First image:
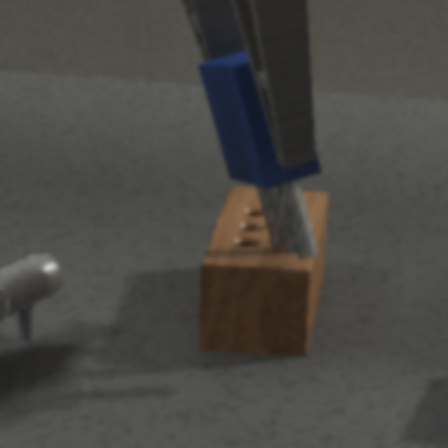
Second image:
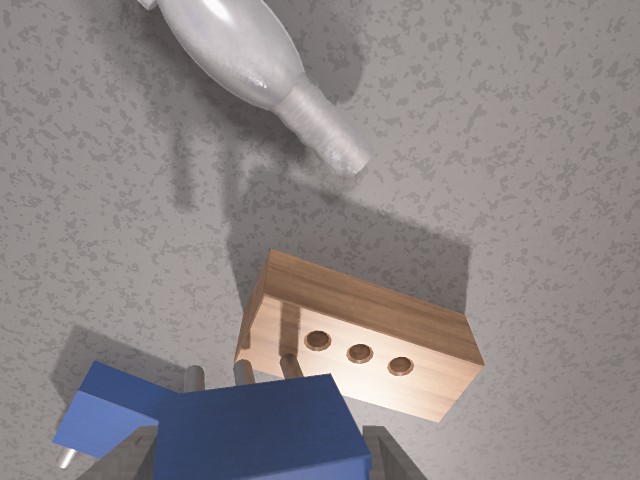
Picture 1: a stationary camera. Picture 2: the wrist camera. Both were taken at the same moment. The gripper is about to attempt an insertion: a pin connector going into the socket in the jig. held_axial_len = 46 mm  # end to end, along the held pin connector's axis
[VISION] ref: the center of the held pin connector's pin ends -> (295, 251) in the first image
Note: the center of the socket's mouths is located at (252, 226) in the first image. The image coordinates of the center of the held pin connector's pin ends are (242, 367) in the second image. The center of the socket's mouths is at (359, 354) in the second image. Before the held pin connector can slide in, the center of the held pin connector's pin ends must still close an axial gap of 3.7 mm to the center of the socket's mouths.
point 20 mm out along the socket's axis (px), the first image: (255, 147)
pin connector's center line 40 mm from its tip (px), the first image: (248, 82)
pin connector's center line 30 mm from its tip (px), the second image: (257, 444)
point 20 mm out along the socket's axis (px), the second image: (366, 416)
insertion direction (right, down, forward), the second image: [0.00, -0.51, 0.86]
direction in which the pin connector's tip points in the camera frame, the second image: [-0.24, -0.27, 0.93]
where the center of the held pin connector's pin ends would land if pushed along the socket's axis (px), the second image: (244, 357)
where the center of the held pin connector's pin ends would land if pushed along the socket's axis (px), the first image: (295, 266)

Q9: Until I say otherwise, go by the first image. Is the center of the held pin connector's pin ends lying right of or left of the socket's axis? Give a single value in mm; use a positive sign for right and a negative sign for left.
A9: 10

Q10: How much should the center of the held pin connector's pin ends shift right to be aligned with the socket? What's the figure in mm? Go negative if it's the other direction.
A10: -10

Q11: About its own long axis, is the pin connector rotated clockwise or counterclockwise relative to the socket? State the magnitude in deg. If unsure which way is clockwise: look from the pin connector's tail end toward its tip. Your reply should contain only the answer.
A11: counterclockwise, 21°

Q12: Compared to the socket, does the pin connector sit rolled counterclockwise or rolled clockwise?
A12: counterclockwise

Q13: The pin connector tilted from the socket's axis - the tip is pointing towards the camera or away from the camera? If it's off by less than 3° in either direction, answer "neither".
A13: towards

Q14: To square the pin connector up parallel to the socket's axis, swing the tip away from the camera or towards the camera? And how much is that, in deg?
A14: away, 9°

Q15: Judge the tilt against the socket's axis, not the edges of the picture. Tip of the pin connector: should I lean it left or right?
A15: Left.

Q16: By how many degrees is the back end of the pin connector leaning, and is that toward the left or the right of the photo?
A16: 18°, toward the left.

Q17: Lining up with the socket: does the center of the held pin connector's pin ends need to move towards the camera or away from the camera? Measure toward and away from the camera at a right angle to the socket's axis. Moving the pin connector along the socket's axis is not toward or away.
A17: away

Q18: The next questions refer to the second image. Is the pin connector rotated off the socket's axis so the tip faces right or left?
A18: left

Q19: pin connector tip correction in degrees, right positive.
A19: 13
